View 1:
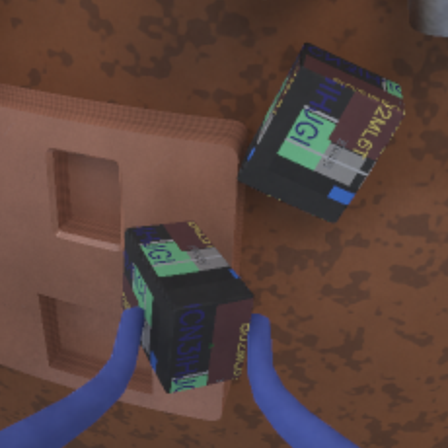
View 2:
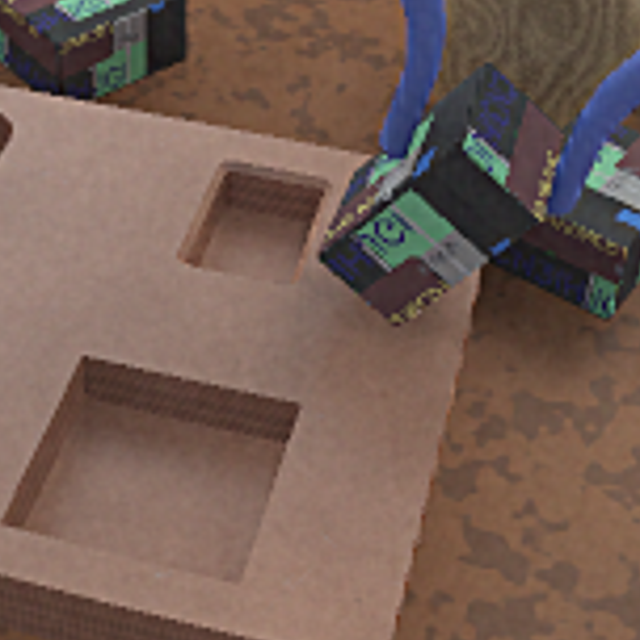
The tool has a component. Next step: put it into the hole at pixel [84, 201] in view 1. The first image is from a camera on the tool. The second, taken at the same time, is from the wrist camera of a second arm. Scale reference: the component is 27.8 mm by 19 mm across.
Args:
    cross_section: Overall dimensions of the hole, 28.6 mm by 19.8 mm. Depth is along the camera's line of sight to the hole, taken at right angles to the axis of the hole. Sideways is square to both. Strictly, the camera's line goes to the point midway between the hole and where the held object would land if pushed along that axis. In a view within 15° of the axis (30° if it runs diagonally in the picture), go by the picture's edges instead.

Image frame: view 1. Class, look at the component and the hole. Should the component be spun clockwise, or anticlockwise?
anticlockwise
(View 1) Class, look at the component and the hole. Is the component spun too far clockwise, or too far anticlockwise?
clockwise
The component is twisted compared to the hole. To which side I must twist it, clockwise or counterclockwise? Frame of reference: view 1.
Counterclockwise
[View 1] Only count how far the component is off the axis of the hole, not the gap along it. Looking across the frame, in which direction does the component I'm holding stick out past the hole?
To the right.
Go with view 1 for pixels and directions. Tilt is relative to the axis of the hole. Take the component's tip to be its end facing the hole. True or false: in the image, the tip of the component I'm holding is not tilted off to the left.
False
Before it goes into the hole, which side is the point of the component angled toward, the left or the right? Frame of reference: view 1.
It's angled toward the left.
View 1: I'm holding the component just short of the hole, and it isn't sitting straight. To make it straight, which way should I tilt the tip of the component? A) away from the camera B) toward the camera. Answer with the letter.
B
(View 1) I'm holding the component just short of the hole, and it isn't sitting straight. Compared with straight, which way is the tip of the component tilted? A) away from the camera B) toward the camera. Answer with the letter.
A
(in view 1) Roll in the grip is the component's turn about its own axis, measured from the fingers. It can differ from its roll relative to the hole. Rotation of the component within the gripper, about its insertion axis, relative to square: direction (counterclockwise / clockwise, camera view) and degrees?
clockwise, 3°
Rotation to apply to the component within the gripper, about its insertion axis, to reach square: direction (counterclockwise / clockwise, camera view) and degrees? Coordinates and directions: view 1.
counterclockwise, 3°
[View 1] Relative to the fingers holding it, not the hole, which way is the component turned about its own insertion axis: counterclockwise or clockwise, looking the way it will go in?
Clockwise
